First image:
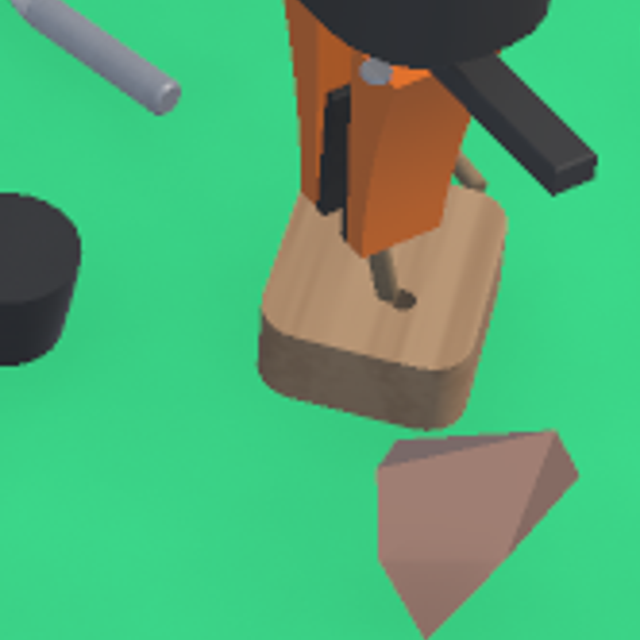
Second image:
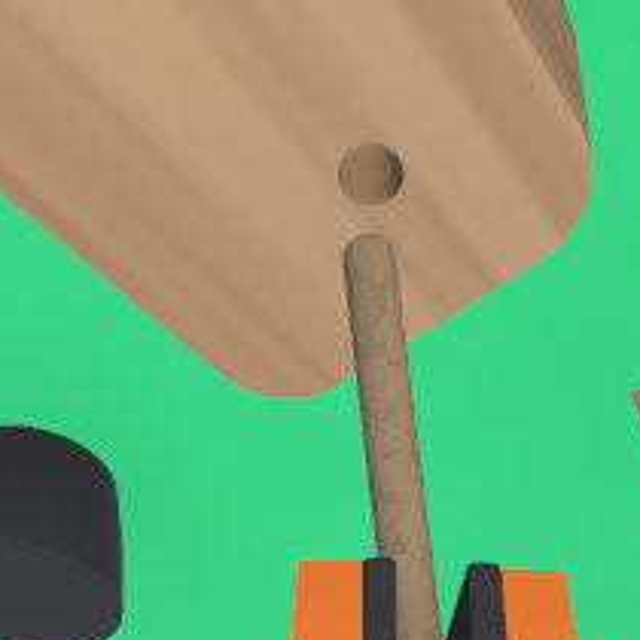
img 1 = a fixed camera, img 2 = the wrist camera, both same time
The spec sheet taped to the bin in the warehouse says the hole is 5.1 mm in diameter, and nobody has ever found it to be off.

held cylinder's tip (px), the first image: (387, 292)
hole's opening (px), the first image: (402, 299)
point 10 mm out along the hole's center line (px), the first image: (406, 260)
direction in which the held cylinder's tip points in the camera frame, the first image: [0.22, 0.63, 0.75]
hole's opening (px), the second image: (371, 175)
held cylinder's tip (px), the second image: (367, 248)
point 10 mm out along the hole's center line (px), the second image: (369, 265)
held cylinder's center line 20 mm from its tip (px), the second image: (396, 487)
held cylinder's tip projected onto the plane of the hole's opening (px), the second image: (368, 216)
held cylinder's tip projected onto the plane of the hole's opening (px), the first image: (386, 306)
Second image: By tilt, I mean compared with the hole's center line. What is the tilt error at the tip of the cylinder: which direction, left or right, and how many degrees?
Left, 7°
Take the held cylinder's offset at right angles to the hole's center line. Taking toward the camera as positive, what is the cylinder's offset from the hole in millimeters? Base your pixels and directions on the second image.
-3.5 mm
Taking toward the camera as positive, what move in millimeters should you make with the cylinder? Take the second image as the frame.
3.5 mm
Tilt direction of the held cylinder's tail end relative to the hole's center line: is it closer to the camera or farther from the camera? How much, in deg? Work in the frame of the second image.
18 degrees farther
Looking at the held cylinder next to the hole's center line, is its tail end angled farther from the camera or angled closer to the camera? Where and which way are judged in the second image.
farther
